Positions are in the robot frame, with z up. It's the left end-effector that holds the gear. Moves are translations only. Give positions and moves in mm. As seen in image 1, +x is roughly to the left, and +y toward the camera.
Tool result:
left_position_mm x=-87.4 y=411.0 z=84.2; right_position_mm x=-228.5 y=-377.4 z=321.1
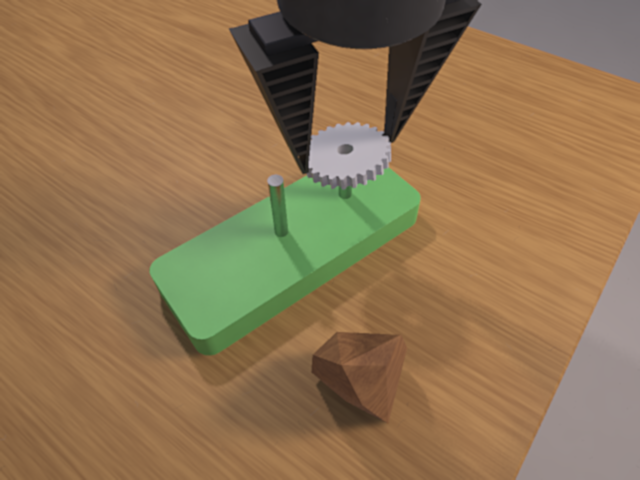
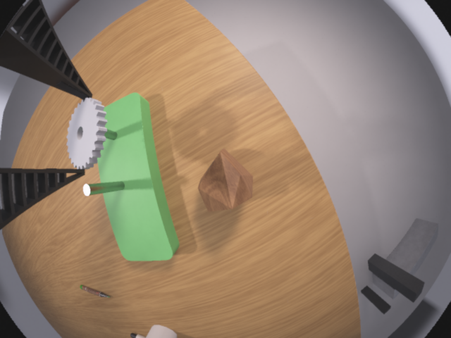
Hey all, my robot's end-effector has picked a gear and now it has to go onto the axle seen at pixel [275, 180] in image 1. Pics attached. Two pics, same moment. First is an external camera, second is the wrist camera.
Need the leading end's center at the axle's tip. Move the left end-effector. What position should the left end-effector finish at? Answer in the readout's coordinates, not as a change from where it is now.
x=-44.8 y=417.5 z=77.2
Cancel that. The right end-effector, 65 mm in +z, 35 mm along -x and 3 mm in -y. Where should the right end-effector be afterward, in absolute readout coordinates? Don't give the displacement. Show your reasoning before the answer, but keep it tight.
Now at x=-228.5 y=-377.4 z=321.1
Move by x=-35.0 y=-3.0 z=65.0
x: -228.5 - 35.0 = -263.5
y: -377.4 - 3.0 = -380.4
z: 321.1 + 65.0 = 386.1
=> x=-263.5 y=-380.4 z=386.1
